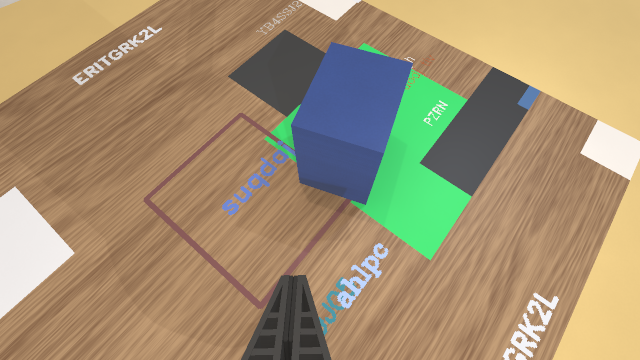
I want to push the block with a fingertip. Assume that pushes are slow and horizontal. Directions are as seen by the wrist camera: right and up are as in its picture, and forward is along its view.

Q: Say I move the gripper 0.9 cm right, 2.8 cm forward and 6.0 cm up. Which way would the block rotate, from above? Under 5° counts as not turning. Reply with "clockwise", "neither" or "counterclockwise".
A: clockwise
